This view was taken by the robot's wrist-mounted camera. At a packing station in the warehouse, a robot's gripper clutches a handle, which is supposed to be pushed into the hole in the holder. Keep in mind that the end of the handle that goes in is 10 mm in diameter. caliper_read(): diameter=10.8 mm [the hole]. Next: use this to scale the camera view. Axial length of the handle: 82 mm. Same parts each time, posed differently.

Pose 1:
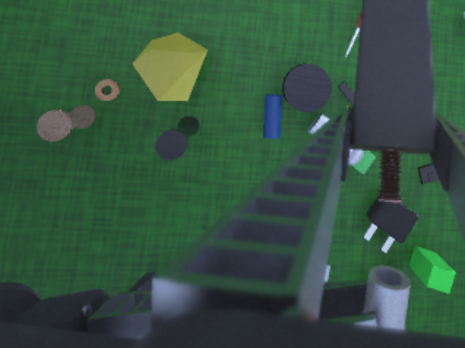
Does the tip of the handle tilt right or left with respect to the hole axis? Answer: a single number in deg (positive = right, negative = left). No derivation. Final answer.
8

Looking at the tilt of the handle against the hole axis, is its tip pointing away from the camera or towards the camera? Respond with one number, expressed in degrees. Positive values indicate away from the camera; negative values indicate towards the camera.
-16

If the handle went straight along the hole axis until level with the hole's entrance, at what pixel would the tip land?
[379, 275]

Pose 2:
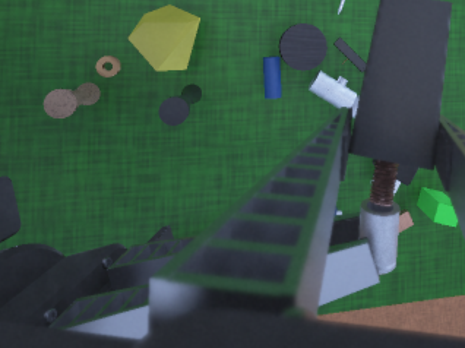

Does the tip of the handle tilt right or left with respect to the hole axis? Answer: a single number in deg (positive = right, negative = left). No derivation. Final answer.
-6

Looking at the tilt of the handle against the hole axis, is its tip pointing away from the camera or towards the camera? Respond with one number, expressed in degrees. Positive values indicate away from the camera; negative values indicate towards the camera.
-9

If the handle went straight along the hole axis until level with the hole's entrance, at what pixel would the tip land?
[380, 208]

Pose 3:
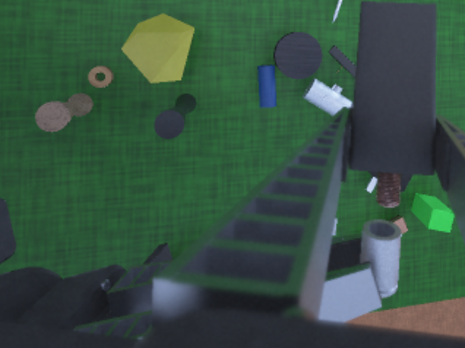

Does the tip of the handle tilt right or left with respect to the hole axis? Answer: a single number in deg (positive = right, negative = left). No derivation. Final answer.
1

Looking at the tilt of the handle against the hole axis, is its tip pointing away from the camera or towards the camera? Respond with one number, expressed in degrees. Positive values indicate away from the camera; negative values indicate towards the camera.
1

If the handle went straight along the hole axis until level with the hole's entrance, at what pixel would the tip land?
[386, 226]

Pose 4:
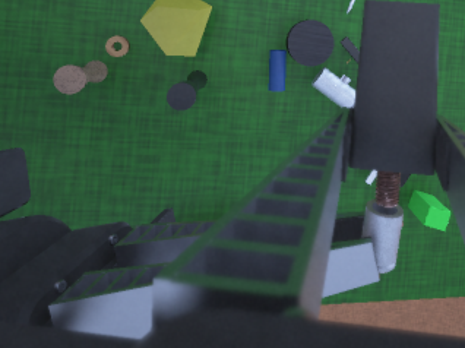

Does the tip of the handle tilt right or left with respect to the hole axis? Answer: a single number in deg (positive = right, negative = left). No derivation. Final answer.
5

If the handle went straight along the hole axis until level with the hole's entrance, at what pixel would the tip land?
[385, 211]

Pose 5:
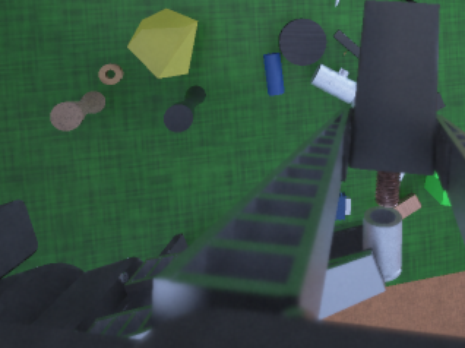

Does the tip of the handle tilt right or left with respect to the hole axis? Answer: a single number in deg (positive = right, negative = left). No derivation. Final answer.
-3

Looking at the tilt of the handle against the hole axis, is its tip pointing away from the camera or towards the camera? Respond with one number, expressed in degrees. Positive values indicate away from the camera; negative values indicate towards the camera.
-3

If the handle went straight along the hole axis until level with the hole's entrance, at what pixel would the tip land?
[386, 216]
